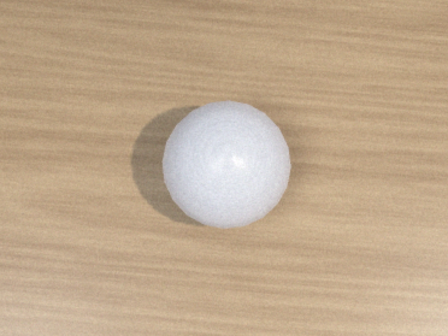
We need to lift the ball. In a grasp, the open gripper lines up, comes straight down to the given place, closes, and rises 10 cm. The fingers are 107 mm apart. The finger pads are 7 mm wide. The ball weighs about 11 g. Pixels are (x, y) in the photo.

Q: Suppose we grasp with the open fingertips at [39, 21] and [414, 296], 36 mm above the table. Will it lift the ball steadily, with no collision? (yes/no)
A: no
